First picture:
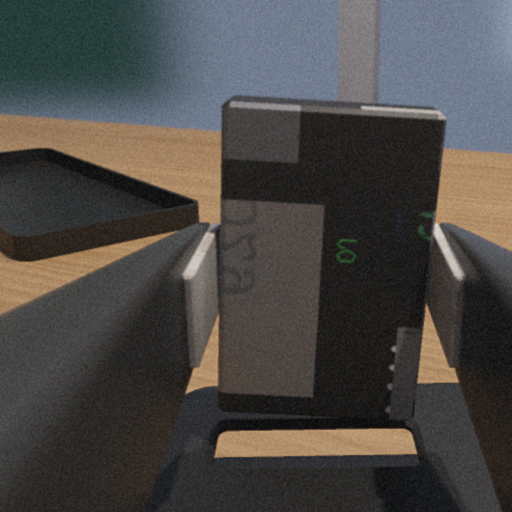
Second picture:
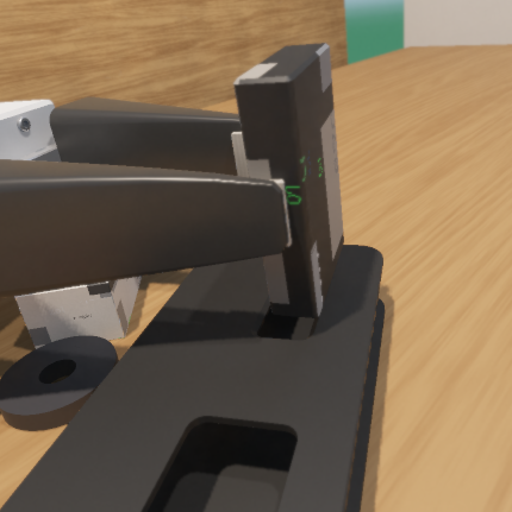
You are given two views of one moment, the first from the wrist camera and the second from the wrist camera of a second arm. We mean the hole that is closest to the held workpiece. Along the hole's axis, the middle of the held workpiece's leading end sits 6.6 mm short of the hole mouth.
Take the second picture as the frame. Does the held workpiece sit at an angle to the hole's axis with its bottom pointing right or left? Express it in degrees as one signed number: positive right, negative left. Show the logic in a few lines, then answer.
Bottom at x=311, y=275
50 mm back along its center line: x=292, y=113
If it were straight, that would be at x=295, y=110
The difference has a component of 2.5 px left
At about 3.89 px/mm, that's 2.5 / 3.89 = 0.6 mm
Its top leans asin(0.6 / 50) = 1° that way, so its bottom points right
=> 1

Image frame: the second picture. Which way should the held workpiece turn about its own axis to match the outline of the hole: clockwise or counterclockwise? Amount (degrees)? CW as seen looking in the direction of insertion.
Counterclockwise, 2°

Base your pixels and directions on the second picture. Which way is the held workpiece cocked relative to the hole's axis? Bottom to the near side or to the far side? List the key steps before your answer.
If it were straight, the held workpiece would be seen about 59° from end-on
It's seen about 56° from end-on
Its top leans 59 - 56 = 3° to the near side, so its bottom points to the far side
=> Far side

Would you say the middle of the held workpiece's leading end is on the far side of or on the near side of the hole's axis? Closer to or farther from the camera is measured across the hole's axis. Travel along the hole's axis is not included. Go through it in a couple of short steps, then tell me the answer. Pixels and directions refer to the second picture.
The second picture: bottom at x=311, y=275, hole at x=297, y=292
The first picture: bottom at x=315, y=401, hole at x=316, y=441
Let g be the gap along the axis, d the offset away from the second picture's camera, and s the offset to the right in the second picture
s ≈ 4.8 mm
In the second picture it looks 4.7 mm out along the axis: 0.84 g + 0.54 d - 0.01 s = 4.7
In the first picture it looks 0.0 mm across the axis (right is positive): -0.96 d - 0.29 s = 0.0
Solving: g = 6.6 mm, d = -1.4 mm
=> Near side
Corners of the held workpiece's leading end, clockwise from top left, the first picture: x=228, y=383, x=403, y=392, x=409, y=421, x=221, y=411
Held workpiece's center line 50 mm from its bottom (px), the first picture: x=330, y=174
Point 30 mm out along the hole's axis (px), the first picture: x=315, y=310
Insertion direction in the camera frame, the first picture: [0.00, 0.96, 0.30]
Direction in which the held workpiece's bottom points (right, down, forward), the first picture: [-0.06, 0.95, 0.29]
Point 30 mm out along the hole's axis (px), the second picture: x=287, y=204
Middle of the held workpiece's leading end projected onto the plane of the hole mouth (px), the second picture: x=313, y=293
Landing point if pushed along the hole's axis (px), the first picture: x=315, y=428
